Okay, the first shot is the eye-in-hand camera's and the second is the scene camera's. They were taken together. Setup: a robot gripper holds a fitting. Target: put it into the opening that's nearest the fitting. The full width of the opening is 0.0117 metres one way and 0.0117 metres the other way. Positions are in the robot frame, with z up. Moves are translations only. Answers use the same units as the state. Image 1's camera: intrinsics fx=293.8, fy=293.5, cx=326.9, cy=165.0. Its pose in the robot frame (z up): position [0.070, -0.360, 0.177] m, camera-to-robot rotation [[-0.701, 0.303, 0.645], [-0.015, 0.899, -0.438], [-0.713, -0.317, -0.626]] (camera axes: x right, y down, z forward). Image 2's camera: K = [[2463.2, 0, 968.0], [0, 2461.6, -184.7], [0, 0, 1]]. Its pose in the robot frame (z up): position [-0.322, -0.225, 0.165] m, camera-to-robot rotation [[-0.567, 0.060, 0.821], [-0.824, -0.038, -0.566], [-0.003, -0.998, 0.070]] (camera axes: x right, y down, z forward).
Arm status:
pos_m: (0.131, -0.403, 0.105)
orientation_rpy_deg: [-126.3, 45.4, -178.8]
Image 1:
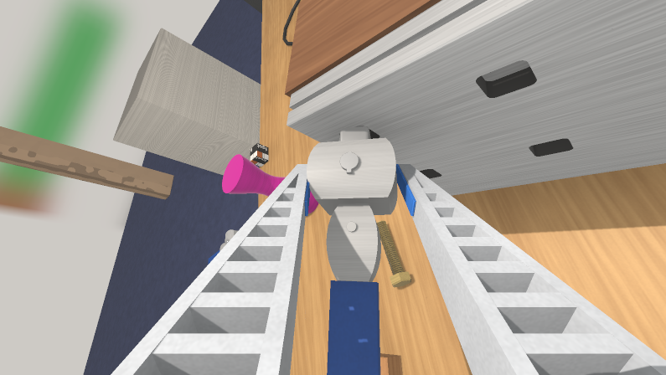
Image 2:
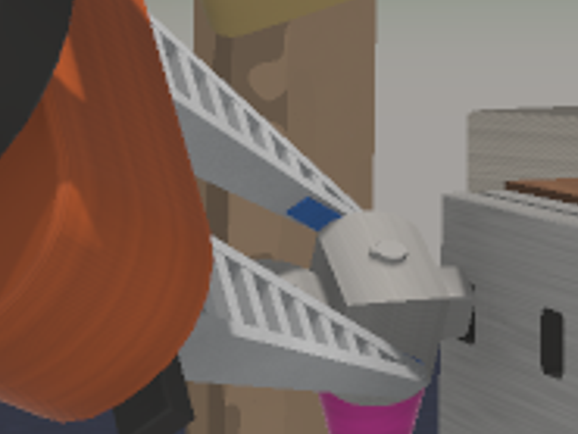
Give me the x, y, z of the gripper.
(0.131, -0.403, 0.105)
